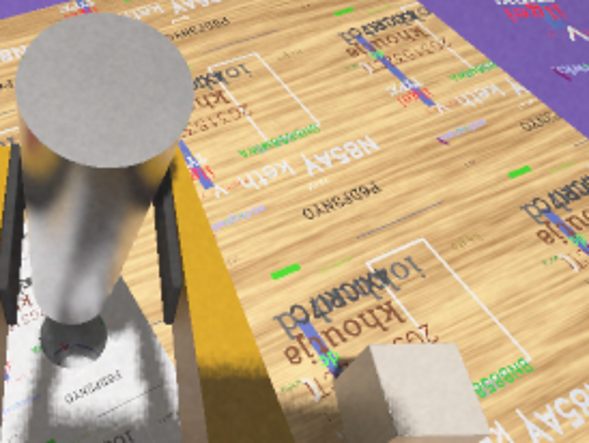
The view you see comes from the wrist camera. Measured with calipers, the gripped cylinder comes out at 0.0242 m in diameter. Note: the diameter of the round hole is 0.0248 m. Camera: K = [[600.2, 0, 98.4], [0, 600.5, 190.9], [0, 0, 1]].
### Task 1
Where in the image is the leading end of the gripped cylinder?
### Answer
(71, 284)
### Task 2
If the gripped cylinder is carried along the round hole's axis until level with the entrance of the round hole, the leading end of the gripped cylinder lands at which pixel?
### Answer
(74, 337)
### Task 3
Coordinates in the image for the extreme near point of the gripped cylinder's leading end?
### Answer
(73, 324)
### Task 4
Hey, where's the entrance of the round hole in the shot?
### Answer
(73, 335)
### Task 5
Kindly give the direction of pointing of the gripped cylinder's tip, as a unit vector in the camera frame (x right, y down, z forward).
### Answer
[-0.08, 0.38, 0.92]
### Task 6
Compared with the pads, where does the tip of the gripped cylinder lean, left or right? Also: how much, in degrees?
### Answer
left, 4 deg
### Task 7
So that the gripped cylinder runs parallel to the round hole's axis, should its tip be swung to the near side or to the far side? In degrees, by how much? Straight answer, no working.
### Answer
near side, 15 deg
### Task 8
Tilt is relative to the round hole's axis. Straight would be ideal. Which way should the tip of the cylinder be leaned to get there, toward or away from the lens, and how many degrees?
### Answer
Toward the lens, 15°
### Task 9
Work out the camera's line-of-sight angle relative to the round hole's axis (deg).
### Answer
23 deg
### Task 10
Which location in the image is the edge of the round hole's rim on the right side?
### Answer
(107, 332)
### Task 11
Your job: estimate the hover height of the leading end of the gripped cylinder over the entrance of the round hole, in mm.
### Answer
40 mm
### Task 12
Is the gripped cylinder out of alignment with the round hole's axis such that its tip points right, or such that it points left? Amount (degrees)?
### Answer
left, 3 deg
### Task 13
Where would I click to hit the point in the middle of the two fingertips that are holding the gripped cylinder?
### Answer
(89, 165)
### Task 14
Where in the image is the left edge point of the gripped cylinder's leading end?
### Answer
(32, 287)
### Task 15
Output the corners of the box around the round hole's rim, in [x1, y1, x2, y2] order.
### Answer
[39, 304, 107, 368]
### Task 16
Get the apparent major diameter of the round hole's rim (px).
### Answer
68 px
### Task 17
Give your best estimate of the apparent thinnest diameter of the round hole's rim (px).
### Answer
64 px
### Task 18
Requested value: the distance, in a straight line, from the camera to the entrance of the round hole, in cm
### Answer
22.4 cm
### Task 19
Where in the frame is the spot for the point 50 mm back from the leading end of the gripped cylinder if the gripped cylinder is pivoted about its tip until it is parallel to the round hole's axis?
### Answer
(66, 186)
